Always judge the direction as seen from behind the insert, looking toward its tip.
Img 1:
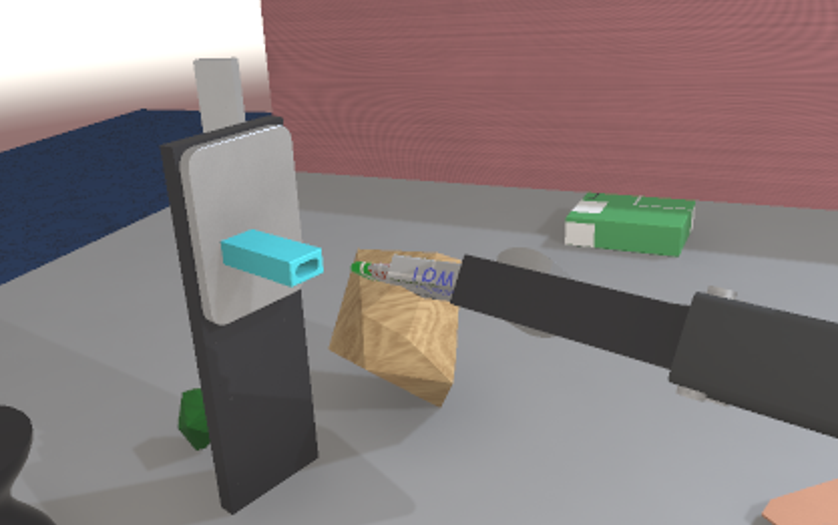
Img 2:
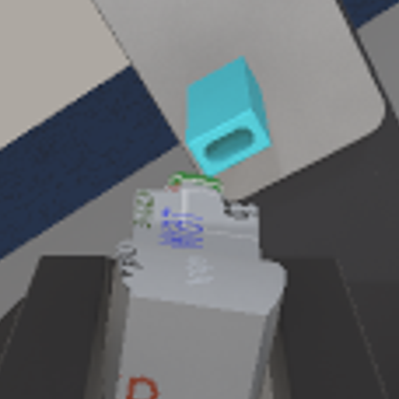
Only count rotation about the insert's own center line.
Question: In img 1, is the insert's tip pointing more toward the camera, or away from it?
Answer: away
